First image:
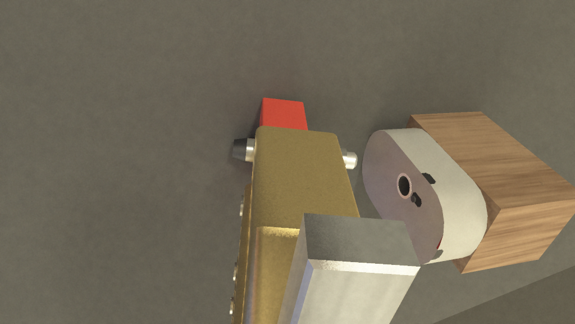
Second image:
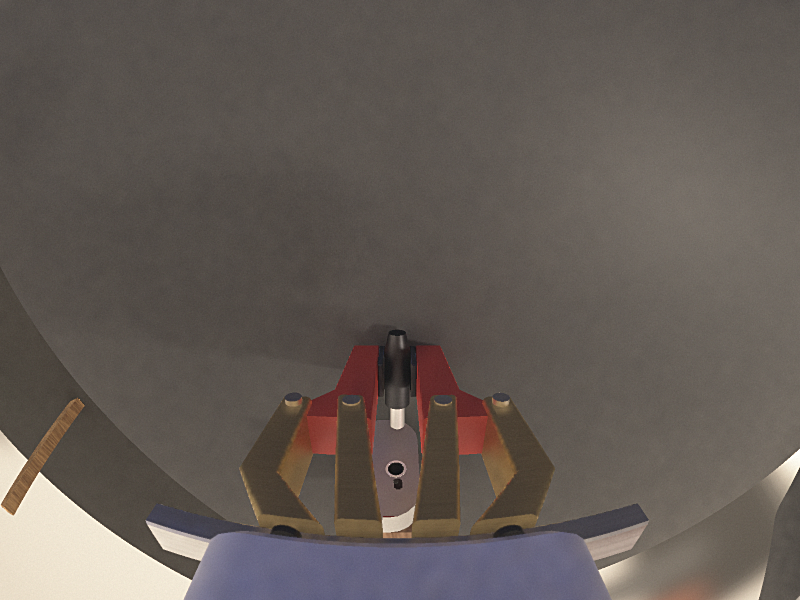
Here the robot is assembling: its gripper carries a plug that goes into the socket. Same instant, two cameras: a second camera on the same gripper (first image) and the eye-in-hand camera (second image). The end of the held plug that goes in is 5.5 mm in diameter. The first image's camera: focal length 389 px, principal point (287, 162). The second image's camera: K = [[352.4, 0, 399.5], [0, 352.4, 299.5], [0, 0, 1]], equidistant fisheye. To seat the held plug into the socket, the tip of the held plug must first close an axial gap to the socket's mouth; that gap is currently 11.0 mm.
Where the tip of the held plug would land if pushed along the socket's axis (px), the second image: (398, 443)
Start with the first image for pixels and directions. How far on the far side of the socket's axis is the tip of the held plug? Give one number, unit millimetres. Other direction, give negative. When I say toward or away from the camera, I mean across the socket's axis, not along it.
8.8
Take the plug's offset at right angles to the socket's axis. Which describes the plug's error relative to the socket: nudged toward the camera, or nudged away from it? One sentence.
It's nudged away from the camera.
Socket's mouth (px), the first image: (404, 185)
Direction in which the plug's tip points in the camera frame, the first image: [0.99, 0.10, 0.11]
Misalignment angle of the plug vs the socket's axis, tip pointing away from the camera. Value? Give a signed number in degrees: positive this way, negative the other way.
-9
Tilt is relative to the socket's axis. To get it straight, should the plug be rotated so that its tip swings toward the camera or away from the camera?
Away from the camera
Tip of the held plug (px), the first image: (355, 161)
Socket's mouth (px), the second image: (395, 468)
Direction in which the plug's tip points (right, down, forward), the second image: [0.00, 0.96, 0.27]
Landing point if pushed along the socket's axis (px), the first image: (385, 158)
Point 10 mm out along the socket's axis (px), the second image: (394, 454)
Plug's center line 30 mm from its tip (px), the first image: (262, 151)
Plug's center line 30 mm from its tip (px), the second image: (397, 356)
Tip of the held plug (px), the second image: (397, 426)
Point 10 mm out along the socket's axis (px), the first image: (374, 188)
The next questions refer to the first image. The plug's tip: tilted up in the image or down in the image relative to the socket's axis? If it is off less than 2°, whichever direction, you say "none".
Down
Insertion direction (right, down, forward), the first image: [0.96, -0.08, 0.28]
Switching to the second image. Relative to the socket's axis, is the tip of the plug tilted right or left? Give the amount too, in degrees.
Left, 2°
